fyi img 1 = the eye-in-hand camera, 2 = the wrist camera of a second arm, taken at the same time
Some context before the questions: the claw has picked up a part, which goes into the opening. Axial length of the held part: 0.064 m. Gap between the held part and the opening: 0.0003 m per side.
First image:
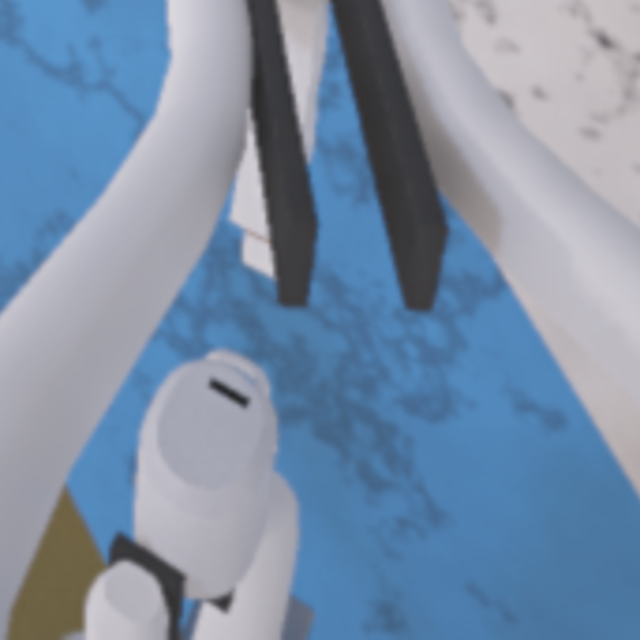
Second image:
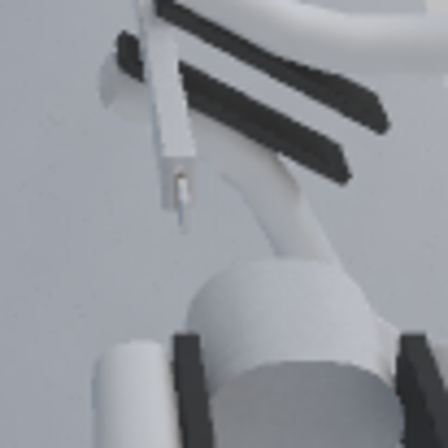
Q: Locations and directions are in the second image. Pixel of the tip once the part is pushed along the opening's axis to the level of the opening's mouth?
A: (202, 327)
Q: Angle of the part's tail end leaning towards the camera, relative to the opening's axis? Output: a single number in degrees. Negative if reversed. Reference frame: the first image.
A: 0
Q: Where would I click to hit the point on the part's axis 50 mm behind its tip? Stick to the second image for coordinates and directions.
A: (151, 15)
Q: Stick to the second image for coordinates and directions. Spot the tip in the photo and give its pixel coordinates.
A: (185, 218)
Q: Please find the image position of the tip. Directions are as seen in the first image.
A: (261, 268)
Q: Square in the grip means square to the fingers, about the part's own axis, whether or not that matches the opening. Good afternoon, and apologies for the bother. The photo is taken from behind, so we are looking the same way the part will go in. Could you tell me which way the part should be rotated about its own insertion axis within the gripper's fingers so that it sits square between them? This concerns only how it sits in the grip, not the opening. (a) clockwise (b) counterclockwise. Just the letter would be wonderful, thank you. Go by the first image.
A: b
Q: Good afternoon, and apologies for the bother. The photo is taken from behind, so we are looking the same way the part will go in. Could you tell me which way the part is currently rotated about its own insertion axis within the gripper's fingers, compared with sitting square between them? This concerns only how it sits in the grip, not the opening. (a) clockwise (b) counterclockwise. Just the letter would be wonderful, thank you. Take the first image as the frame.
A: a
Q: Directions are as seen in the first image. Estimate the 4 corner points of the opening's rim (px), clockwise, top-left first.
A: (211, 376), (251, 399), (246, 409), (207, 386)
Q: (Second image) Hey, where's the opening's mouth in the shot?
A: (229, 315)
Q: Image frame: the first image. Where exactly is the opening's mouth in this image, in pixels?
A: (229, 392)
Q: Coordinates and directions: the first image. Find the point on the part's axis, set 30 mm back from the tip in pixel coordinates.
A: (284, 59)
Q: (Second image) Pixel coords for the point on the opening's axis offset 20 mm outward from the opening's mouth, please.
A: (207, 199)
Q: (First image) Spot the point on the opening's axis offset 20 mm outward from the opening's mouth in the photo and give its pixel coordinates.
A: (242, 270)
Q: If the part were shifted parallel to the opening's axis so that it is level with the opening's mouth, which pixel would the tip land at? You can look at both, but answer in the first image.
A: (248, 380)
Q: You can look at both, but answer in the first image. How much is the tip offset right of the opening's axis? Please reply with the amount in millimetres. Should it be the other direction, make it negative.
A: +2.1
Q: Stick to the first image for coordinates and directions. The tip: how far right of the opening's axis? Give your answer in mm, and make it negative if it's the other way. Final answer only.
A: +2.1
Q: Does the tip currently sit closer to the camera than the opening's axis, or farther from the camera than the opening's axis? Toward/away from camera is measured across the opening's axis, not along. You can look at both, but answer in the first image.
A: Farther
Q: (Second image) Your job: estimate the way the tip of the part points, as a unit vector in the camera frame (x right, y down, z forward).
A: [0.02, 0.37, -0.93]
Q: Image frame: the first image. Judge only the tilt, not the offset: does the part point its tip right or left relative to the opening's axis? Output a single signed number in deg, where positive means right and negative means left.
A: 0
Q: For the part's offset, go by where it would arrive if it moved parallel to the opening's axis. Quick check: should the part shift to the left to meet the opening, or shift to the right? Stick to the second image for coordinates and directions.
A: It should shift to the right.
